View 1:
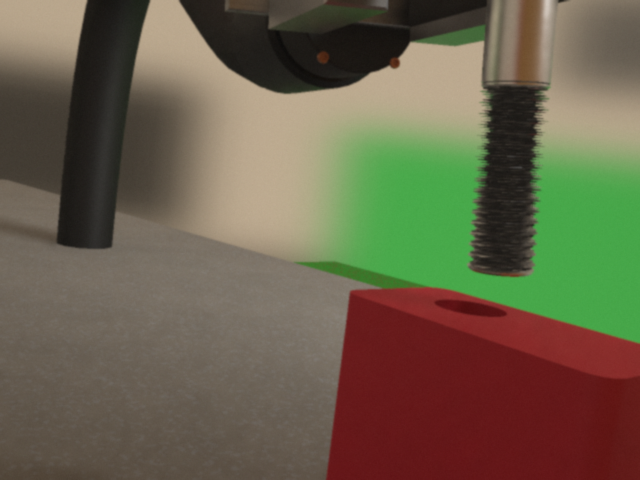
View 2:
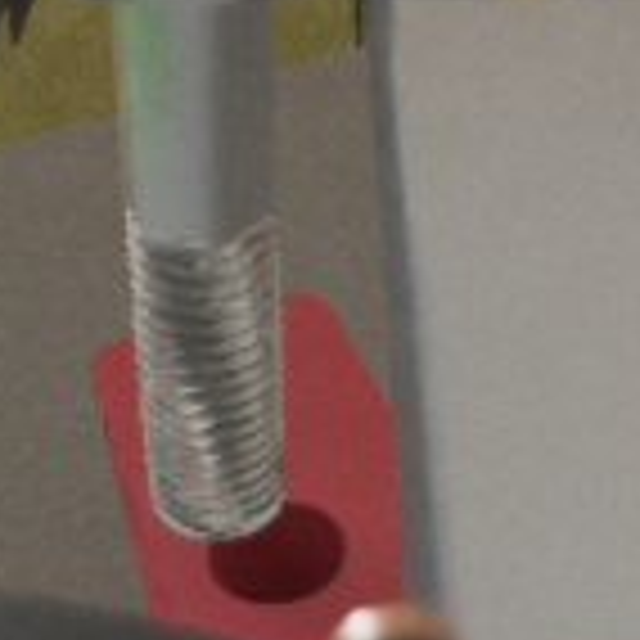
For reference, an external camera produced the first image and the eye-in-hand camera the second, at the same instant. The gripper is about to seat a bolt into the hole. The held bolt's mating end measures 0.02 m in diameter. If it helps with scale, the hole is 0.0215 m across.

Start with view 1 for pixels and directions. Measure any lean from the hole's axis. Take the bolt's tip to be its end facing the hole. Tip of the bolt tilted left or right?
Right

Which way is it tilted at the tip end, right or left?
right

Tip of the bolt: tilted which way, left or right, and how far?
3.8° to the right

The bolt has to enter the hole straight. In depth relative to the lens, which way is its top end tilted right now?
Toward the lens

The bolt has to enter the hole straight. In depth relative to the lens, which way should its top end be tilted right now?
Away from the lens

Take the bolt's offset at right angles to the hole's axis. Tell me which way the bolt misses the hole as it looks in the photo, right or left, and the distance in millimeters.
Right, 7.0 millimeters

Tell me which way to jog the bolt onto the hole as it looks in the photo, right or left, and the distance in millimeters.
Left, 7.0 millimeters

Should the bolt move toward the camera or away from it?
toward
